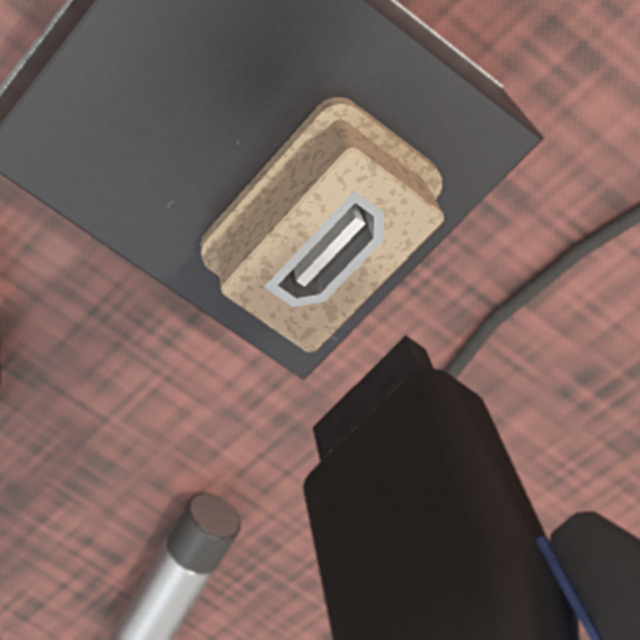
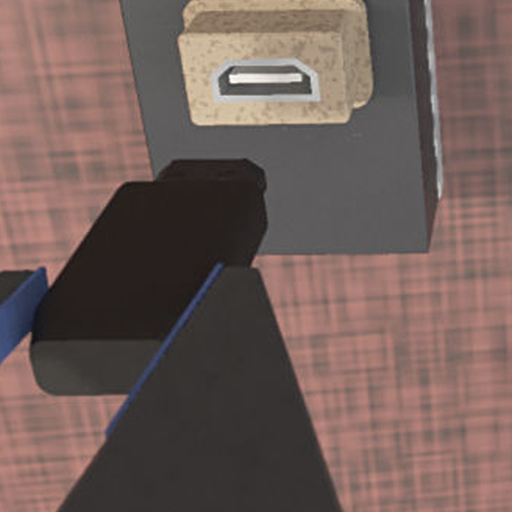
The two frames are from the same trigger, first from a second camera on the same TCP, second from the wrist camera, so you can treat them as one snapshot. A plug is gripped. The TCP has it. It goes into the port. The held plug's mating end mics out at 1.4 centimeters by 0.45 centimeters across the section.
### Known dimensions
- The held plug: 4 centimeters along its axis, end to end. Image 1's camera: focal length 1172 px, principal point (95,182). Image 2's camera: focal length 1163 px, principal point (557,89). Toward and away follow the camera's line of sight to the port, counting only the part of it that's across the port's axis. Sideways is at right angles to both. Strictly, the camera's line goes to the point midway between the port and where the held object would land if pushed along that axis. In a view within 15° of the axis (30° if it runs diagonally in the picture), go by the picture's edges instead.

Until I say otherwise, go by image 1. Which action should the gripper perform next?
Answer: It's lined up and straight, so slide it straight in.
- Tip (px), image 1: (374,392)
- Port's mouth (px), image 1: (331,255)
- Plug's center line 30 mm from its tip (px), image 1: (444,610)
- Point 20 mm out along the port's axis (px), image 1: (358,341)
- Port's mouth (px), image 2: (264,80)
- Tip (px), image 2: (213,172)
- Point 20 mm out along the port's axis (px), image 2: (231,140)
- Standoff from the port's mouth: 29 mm
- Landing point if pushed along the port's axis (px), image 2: (264,79)
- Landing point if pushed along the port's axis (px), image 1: (331,256)
